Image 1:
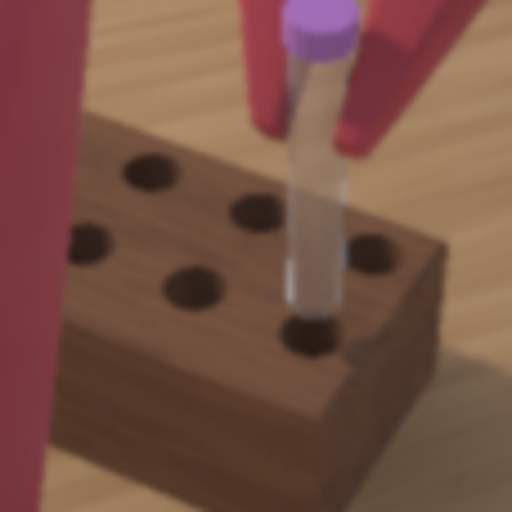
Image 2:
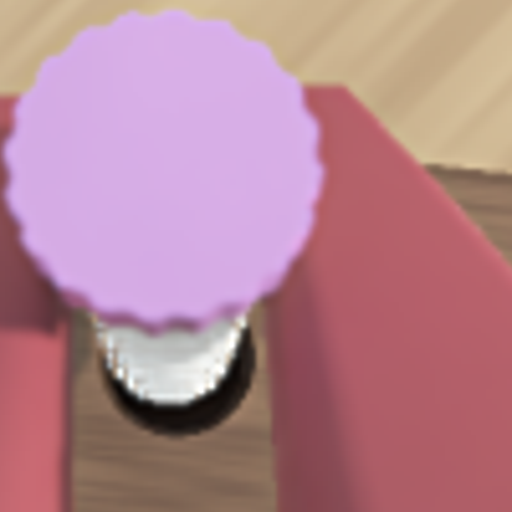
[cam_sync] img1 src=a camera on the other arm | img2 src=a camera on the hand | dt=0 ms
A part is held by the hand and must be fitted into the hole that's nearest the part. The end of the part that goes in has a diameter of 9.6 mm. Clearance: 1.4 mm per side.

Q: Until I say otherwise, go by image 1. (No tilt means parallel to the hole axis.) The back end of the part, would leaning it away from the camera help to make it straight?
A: Yes
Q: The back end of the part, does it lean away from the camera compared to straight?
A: No
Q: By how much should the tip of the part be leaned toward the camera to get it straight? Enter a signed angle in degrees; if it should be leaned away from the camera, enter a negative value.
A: 4°
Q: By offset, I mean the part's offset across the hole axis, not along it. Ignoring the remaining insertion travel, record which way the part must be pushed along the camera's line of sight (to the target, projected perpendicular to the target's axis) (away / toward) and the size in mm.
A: Away, 1.3 mm
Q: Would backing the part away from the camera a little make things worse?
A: No
